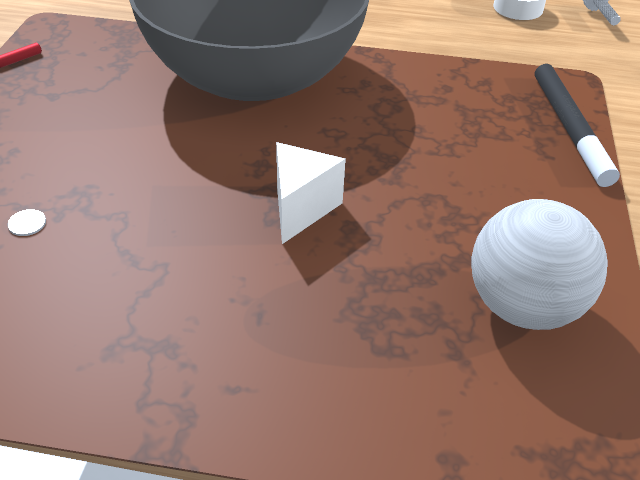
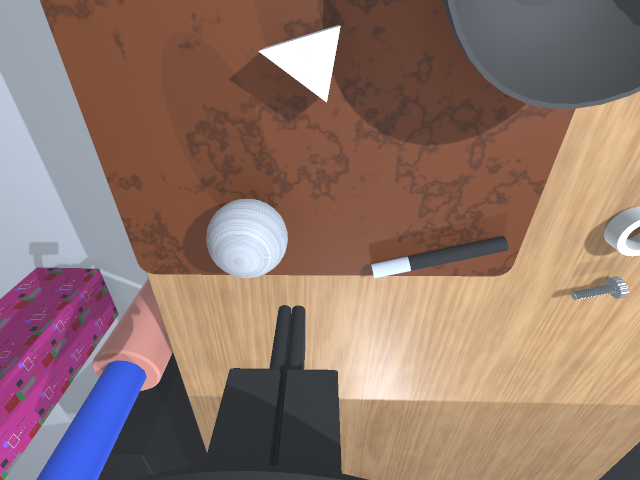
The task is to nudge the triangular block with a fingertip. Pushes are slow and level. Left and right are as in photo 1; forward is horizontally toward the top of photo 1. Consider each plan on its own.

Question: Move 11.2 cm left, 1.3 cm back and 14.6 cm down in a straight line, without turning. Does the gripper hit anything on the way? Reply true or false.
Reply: false

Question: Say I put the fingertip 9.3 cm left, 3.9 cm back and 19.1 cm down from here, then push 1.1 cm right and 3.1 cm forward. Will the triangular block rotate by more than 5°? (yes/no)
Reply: no

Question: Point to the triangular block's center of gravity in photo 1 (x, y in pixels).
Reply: (301, 188)

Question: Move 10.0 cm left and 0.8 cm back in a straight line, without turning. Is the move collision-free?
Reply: Yes.

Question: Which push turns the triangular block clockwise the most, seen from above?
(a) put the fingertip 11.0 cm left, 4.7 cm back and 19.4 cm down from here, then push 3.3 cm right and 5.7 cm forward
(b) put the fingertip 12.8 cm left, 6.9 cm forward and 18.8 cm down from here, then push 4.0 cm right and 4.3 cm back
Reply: (b)

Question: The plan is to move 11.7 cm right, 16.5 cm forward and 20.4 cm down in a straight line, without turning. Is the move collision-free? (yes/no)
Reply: no

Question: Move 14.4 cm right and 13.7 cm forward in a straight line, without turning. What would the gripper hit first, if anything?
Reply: Nothing
